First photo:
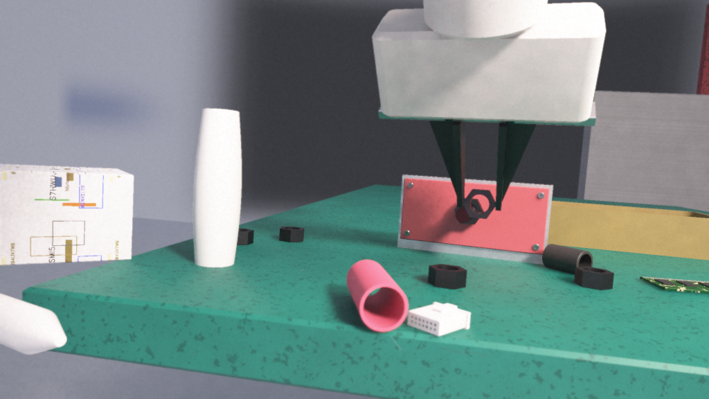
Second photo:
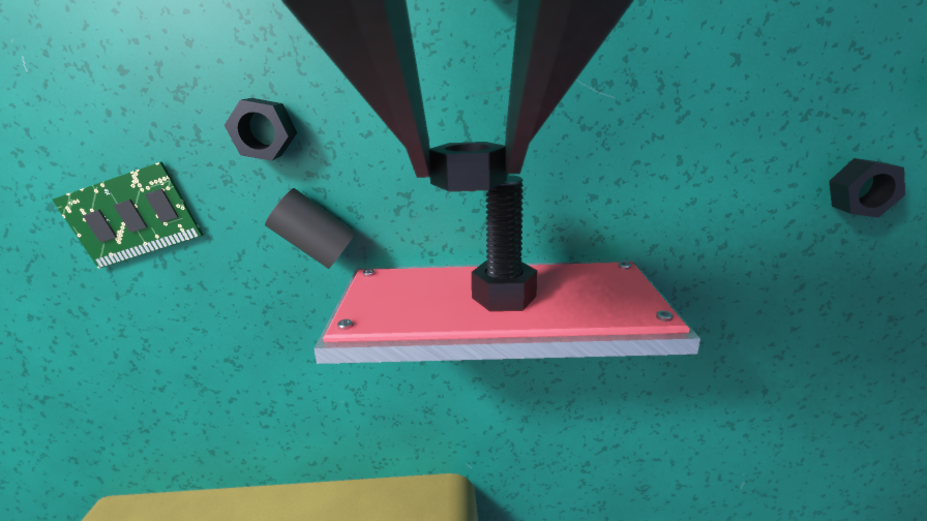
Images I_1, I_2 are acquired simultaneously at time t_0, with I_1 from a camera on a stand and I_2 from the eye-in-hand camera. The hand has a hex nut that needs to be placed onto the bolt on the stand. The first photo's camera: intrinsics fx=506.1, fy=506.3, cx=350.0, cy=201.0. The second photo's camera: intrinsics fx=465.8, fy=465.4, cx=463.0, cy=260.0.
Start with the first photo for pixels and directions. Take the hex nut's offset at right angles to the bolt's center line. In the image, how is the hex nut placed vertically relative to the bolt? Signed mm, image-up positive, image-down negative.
+8.5 mm
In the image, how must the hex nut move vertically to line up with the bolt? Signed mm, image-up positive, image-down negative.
-8.5 mm
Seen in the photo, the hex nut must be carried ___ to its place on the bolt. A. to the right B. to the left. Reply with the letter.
B
